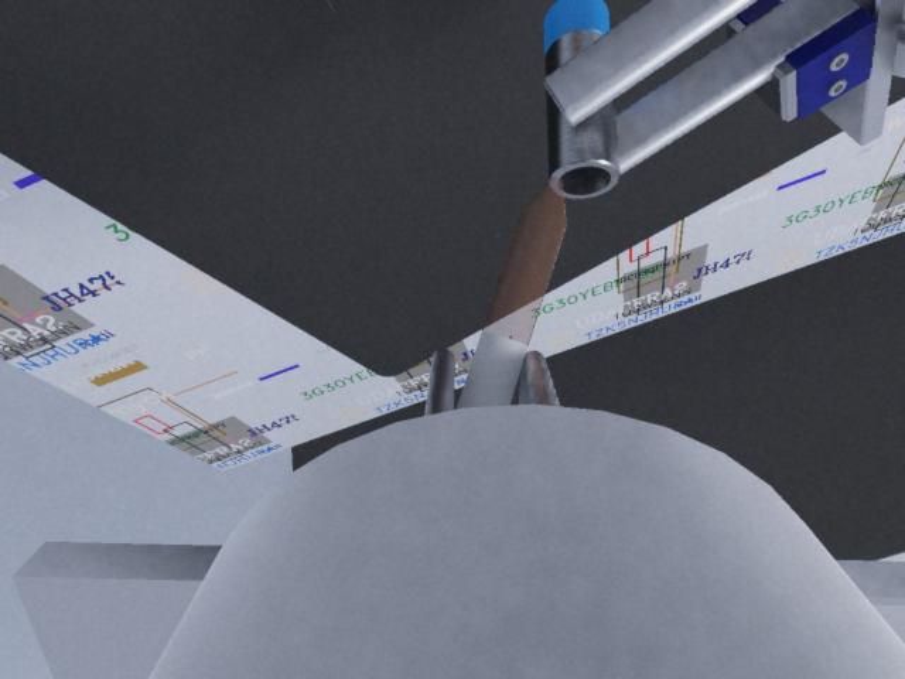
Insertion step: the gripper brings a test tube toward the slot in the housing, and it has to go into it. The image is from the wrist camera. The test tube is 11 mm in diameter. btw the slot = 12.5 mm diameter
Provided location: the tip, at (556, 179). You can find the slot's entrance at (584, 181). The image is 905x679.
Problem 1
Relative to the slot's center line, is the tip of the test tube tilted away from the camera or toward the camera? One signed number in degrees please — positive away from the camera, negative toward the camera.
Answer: -7
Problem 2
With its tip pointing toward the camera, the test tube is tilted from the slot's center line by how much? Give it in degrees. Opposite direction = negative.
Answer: 7
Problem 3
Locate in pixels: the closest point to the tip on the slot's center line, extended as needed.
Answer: (584, 187)
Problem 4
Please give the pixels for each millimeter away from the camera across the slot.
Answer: 2.3
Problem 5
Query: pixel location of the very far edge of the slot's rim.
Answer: (584, 194)
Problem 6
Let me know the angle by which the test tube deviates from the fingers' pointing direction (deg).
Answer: 63 degrees
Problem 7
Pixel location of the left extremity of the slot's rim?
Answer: (557, 184)
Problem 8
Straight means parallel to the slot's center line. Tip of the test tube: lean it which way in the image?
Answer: Left
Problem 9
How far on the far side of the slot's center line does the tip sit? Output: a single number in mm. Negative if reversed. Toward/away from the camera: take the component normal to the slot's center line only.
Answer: -4.8
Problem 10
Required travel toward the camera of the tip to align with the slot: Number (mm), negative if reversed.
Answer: -4.8
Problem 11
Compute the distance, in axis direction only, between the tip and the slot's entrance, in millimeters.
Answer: 1.7 mm
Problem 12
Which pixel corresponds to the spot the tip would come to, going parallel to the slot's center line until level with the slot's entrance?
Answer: (556, 173)
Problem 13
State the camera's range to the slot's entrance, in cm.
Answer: 13.8 cm
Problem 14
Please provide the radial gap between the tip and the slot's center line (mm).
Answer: 8.0 mm
